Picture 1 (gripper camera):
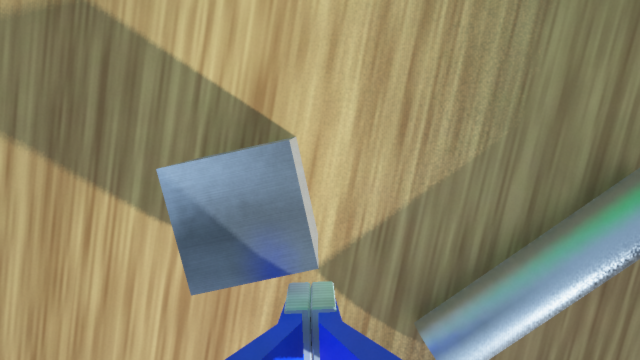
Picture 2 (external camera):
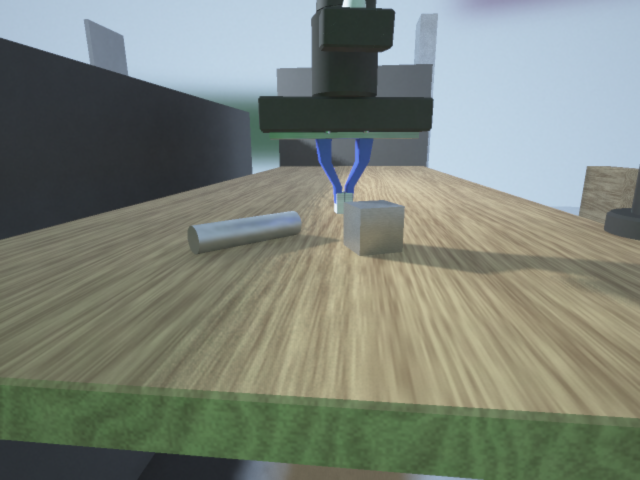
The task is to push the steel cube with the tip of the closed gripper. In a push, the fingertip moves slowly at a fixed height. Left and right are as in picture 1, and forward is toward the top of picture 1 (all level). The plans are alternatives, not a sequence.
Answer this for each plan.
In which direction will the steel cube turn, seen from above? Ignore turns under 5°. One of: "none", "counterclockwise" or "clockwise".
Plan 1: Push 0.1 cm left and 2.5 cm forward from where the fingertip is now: counterclockwise
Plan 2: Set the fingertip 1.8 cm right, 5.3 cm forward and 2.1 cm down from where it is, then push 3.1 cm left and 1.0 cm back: counterclockwise
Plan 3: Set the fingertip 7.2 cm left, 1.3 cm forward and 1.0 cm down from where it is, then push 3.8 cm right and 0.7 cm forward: counterclockwise
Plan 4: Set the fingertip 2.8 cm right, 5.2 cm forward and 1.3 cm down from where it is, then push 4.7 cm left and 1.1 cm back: counterclockwise
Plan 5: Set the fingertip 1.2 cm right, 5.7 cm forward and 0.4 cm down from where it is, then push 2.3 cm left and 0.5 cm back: counterclockwise
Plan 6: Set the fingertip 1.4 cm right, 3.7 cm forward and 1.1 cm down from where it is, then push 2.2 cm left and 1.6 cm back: clockwise
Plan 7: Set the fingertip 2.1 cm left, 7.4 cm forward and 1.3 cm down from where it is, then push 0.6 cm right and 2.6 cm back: clockwise
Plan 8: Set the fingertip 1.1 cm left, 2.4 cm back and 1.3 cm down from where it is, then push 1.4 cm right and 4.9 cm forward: counterclockwise
